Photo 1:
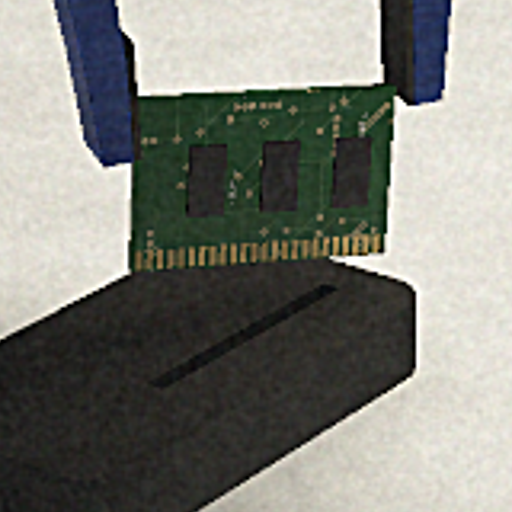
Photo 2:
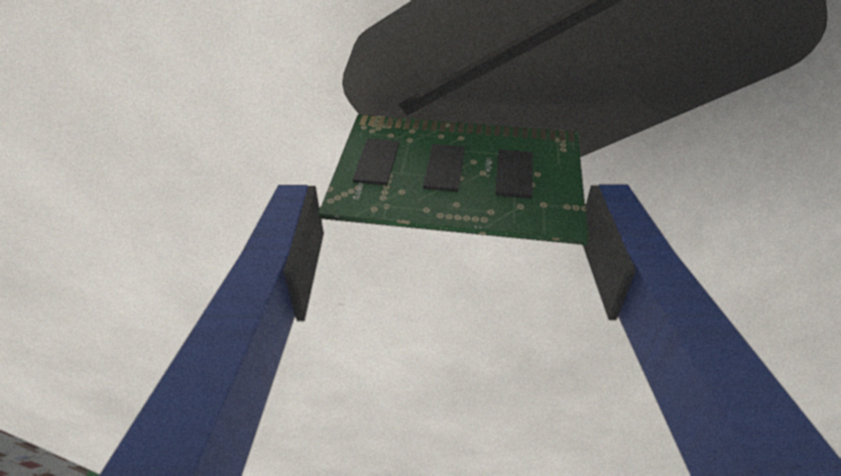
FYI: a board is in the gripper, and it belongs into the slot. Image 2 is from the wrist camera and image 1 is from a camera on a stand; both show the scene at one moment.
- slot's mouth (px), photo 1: (246, 334)
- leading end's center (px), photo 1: (258, 262)
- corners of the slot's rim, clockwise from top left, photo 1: (146, 383), (323, 283), (339, 288), (162, 389)
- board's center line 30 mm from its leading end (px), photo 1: (266, 103)
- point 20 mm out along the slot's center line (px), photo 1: (245, 231)
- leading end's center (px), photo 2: (465, 125)
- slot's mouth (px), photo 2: (500, 56)
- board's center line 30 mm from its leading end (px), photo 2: (451, 220)
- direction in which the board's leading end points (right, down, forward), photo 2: [0.14, -0.73, 0.67]
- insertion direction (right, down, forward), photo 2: [0.05, -0.69, 0.72]
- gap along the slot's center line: 7.7 mm
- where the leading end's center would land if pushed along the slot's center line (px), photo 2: (465, 107)
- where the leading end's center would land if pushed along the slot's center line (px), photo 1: (258, 300)
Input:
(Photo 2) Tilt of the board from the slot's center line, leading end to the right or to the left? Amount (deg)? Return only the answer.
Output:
right, 5°
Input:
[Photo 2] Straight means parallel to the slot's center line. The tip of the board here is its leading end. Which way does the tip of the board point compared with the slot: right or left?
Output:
Right
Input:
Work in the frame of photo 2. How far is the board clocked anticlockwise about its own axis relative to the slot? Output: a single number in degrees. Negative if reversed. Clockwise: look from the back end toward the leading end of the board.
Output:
-32
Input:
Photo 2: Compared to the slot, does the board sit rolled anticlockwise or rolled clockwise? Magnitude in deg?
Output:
clockwise, 32°
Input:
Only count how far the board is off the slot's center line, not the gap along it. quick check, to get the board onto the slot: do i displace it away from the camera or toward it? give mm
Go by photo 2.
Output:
toward the camera, 11.6 mm
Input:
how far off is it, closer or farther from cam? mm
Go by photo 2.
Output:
farther, 11.6 mm
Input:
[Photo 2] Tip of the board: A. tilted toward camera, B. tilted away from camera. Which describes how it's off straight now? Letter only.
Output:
A
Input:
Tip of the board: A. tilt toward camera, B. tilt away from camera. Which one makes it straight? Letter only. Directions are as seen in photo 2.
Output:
B
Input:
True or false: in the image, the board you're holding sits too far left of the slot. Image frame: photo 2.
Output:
True
